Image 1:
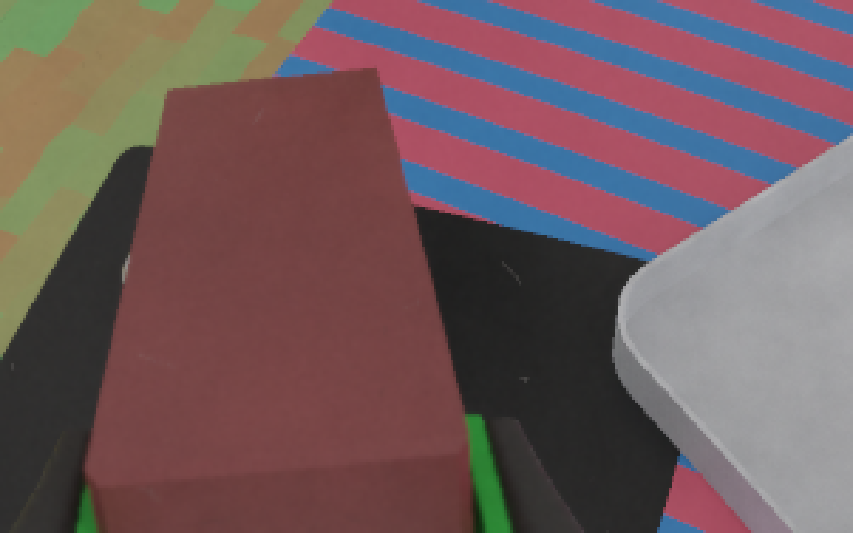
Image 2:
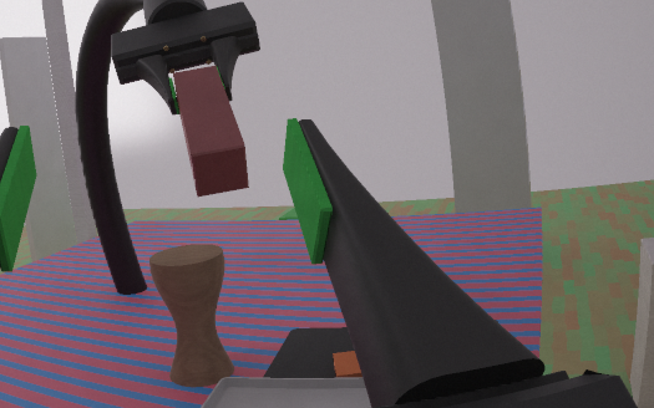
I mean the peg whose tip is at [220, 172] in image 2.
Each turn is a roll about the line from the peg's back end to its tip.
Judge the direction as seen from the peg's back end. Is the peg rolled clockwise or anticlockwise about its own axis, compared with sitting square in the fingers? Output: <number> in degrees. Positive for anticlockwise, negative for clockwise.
+4
